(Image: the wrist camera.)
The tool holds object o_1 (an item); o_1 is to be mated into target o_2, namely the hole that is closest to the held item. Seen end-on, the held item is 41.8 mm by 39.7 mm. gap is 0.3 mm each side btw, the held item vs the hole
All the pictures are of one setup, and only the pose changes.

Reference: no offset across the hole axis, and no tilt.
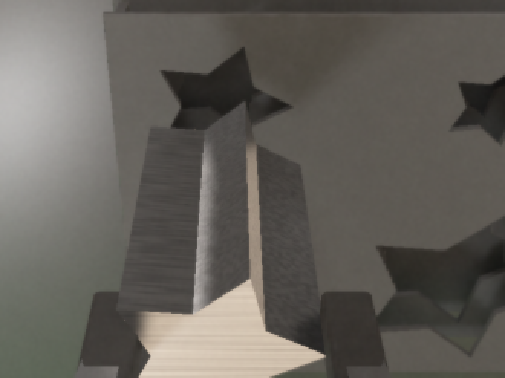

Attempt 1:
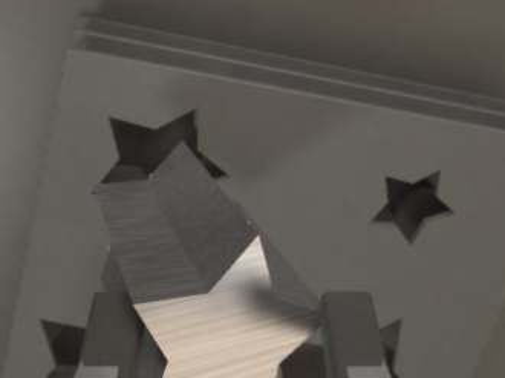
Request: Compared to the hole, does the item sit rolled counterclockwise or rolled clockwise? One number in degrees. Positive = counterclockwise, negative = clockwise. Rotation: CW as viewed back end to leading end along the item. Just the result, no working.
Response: +15
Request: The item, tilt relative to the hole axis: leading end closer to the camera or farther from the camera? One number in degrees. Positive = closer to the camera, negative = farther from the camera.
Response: -10
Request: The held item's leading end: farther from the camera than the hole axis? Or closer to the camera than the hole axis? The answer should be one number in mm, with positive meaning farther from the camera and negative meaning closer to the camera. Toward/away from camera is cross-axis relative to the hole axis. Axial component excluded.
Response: +2.5
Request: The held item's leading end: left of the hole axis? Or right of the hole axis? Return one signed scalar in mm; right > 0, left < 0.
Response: +0.5

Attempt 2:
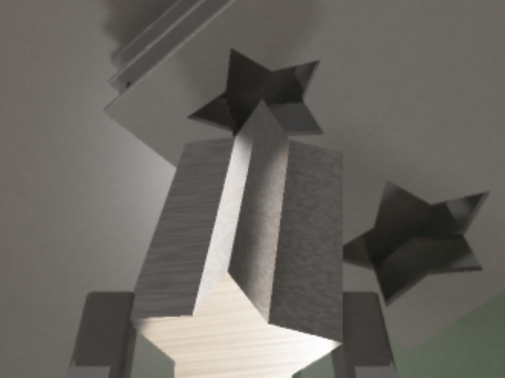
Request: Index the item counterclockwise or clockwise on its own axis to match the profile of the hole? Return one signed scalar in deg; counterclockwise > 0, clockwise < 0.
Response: +22
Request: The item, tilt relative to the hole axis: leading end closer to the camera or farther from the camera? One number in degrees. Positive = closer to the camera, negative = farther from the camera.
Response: -3
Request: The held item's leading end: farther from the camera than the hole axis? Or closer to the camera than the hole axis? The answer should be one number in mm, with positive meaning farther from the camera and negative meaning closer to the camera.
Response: +4.4
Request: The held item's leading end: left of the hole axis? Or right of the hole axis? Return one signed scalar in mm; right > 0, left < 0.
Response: -3.3

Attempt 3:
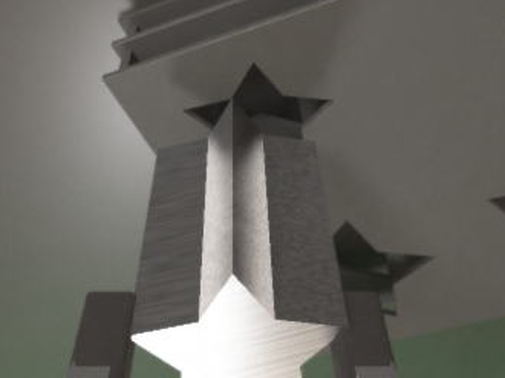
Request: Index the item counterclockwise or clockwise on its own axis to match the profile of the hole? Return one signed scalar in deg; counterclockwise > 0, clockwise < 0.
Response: +2
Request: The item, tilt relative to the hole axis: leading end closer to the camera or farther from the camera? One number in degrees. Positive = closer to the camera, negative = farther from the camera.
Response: -8
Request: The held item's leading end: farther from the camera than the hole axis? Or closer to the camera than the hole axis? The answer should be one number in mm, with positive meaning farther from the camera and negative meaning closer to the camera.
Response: +1.8
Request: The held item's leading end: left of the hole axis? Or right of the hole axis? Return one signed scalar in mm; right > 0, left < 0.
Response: -6.3

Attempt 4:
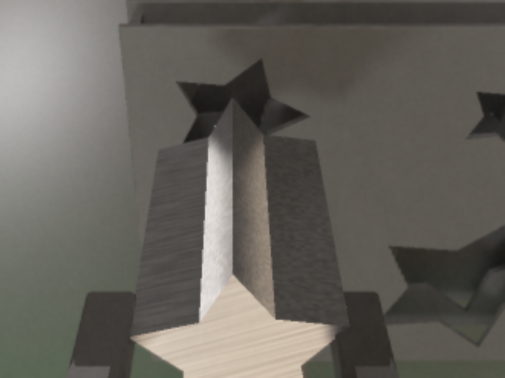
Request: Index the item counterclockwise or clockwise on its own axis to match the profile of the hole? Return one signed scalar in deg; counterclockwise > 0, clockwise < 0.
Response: -22
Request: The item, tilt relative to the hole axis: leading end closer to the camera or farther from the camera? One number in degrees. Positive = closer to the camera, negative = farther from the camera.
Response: -4
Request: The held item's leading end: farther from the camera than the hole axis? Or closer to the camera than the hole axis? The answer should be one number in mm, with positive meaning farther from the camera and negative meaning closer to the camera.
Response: -3.4
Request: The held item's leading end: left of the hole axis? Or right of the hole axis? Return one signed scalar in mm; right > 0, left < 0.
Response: +0.1

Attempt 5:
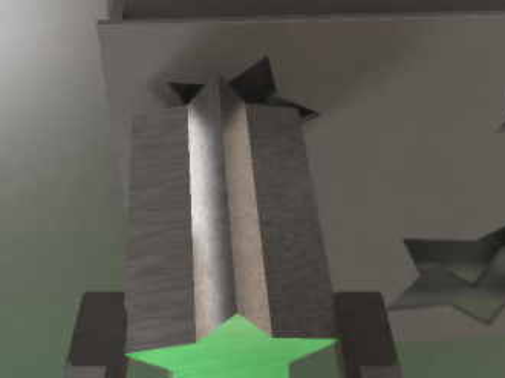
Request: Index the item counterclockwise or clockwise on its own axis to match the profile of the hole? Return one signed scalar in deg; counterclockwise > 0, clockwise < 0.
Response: -16
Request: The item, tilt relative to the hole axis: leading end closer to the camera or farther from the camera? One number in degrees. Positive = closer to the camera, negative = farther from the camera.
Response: +6
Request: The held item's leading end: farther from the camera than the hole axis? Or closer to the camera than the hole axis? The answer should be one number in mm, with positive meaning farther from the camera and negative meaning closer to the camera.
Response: -0.9
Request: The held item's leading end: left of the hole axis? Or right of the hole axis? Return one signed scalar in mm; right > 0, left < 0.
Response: -6.2

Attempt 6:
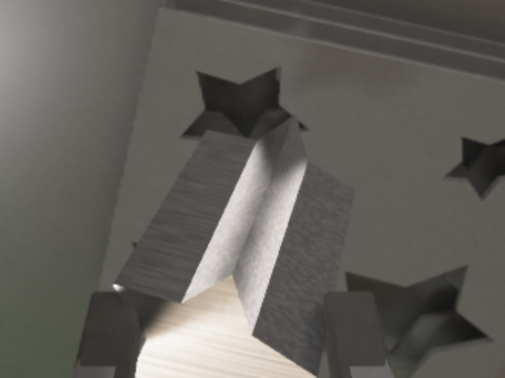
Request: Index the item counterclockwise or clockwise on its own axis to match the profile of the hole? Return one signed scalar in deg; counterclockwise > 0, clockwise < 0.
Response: -17
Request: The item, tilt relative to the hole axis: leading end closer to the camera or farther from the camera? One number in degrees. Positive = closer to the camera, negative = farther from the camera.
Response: -4
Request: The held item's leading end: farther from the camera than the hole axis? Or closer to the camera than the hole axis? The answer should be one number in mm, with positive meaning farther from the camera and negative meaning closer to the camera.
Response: -4.4
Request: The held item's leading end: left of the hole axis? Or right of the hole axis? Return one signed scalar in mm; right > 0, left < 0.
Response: +7.7
